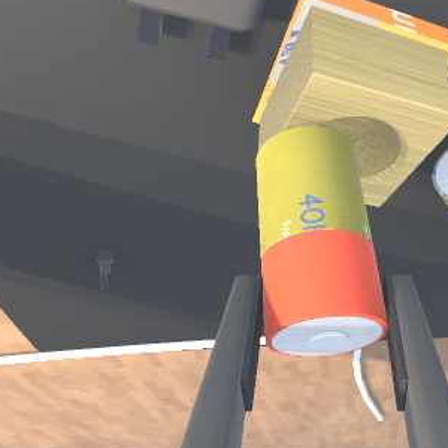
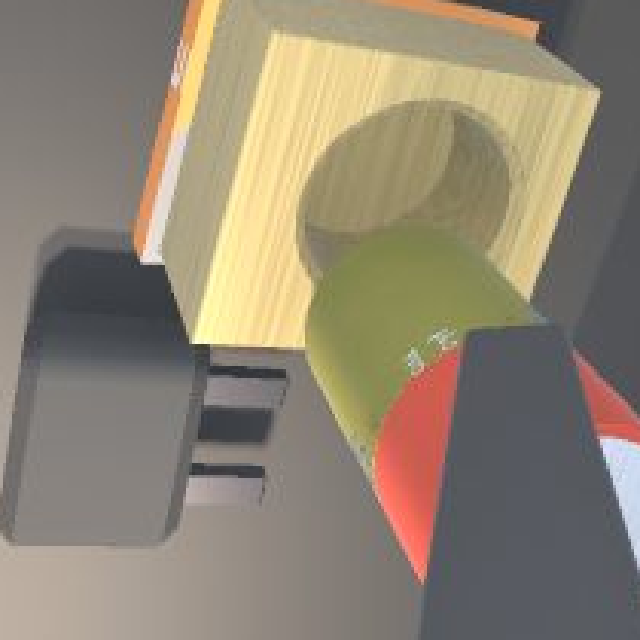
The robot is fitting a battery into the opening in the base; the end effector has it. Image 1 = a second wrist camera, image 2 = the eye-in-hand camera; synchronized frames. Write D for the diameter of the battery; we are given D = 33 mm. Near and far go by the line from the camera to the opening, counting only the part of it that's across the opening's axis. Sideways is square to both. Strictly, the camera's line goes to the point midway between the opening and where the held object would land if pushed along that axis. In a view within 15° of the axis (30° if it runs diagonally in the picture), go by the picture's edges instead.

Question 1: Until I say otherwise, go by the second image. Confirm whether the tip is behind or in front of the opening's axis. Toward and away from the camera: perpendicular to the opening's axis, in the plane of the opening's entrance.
Behind
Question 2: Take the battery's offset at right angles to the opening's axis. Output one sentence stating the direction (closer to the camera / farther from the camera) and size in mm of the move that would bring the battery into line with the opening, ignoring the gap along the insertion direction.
Move it 12.2 mm closer to the camera.
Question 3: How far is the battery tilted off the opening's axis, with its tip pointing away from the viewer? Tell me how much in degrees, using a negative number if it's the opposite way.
5
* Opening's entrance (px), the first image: [351, 155]
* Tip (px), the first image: [305, 158]
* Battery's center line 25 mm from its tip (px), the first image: [313, 222]
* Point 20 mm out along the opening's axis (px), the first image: [354, 203]
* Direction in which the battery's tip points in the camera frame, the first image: [-0.10, -0.82, 0.56]
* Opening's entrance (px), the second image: [415, 212]
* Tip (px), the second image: [404, 319]
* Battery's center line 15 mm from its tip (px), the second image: [436, 363]
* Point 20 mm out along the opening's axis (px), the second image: [461, 271]
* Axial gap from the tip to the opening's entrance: 5.4 mm
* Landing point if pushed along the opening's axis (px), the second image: [393, 302]
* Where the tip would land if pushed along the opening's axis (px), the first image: [305, 146]
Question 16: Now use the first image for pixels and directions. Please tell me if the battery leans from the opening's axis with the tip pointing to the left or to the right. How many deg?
5° left
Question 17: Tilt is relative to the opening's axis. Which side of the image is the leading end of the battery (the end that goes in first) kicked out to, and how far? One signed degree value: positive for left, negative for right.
5°
